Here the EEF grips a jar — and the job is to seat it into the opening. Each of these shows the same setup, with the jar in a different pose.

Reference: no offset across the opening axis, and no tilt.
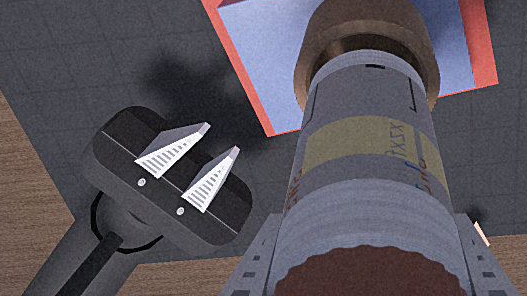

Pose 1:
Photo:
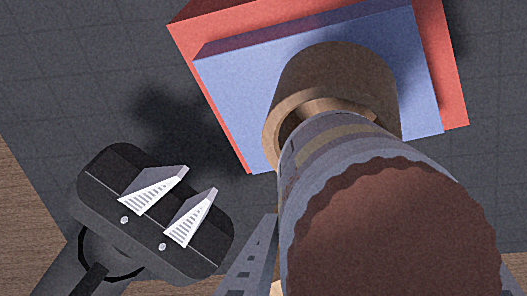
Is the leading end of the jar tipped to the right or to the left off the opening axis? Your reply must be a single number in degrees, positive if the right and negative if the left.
-9
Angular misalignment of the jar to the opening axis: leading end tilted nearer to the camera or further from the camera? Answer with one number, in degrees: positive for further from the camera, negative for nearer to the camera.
32
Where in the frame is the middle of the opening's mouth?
[332, 144]
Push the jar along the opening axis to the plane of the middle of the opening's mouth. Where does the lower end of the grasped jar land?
[337, 145]

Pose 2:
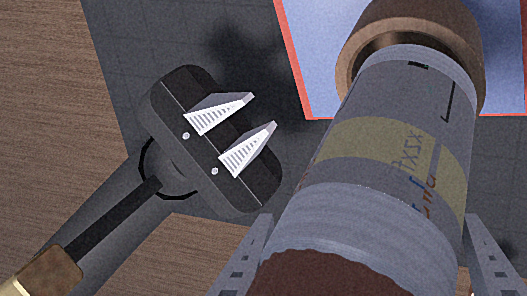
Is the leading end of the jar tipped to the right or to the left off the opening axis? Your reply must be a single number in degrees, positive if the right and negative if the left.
5
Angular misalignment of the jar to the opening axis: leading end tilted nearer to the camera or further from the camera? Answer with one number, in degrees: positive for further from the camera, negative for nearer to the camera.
-7
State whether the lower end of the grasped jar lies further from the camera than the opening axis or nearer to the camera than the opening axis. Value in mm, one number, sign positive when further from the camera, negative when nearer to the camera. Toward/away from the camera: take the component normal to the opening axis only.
-3
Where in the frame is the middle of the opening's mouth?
[407, 86]
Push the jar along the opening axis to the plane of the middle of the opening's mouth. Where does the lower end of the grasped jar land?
[417, 83]

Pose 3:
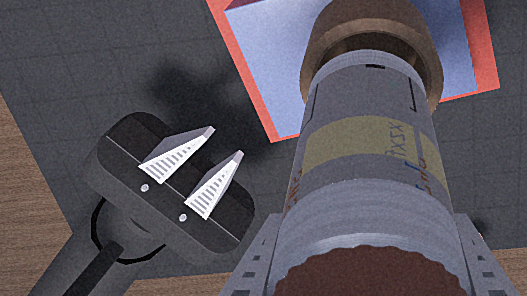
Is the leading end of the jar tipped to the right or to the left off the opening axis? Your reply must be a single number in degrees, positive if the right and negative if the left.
0
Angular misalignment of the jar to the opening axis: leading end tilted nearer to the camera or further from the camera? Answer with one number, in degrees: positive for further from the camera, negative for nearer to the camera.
-3
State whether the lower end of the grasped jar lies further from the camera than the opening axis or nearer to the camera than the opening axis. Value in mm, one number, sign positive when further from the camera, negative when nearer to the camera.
-1
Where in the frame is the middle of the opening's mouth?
[371, 84]
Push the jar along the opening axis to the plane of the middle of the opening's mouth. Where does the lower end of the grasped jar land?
[366, 83]

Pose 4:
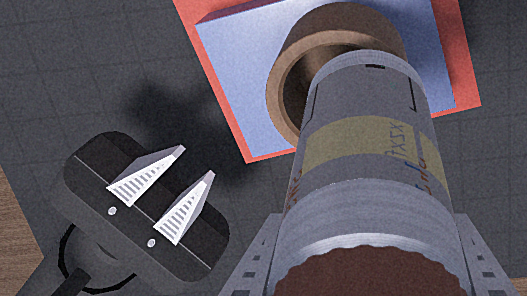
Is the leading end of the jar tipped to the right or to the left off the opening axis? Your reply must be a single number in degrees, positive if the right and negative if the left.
0
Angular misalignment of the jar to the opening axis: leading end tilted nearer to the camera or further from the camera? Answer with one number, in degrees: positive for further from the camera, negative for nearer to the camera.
-6
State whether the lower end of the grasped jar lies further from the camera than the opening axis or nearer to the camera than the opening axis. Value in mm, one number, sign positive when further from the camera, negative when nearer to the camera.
-5
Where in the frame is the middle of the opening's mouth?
[340, 99]
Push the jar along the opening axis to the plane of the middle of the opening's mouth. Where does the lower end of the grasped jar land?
[366, 92]

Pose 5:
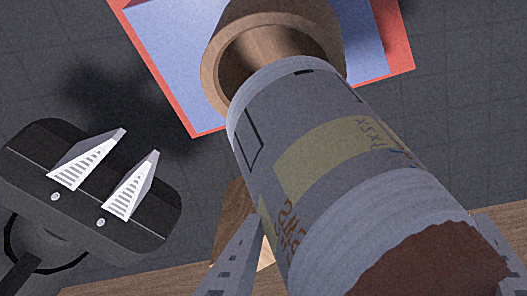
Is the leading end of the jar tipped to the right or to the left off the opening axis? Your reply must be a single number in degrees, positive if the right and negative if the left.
-23
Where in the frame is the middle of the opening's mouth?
[275, 77]
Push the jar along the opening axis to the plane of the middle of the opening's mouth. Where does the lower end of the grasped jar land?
[289, 76]
